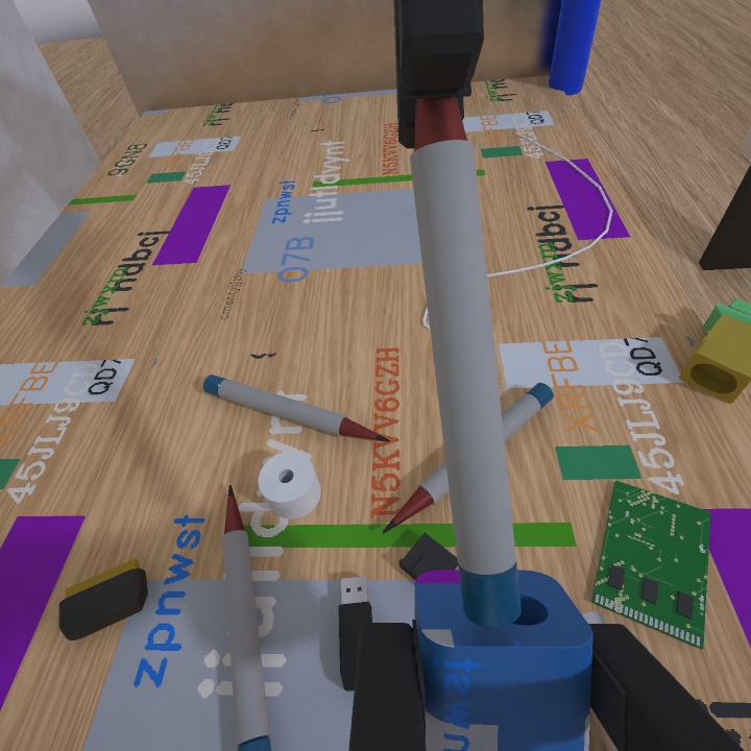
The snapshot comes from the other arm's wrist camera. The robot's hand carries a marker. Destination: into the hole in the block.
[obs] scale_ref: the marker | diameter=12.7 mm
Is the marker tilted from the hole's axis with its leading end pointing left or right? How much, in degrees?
6° right
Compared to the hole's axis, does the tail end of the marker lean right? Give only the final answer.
No
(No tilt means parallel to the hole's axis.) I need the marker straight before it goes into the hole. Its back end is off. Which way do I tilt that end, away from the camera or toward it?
Away from the camera.
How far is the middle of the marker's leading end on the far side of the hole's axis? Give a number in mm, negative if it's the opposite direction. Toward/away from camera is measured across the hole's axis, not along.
-12.2
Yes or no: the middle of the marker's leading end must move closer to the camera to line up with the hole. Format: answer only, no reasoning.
No
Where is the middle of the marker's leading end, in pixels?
[492, 612]
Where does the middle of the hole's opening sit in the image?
[519, 608]
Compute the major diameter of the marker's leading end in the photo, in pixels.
49
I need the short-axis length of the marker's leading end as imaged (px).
30
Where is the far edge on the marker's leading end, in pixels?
[492, 598]
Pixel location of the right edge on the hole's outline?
[548, 612]
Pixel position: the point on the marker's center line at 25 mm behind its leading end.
[480, 506]
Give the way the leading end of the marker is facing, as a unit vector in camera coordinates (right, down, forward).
[0.13, 0.98, 0.12]
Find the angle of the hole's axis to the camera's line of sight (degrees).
60
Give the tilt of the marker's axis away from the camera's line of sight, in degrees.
56
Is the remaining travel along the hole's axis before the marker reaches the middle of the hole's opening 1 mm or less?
No
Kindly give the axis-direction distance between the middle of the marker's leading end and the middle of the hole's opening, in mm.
5.3
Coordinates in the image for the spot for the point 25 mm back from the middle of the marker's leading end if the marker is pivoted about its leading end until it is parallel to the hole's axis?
[494, 503]
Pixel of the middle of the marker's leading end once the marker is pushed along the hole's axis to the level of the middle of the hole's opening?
[491, 634]
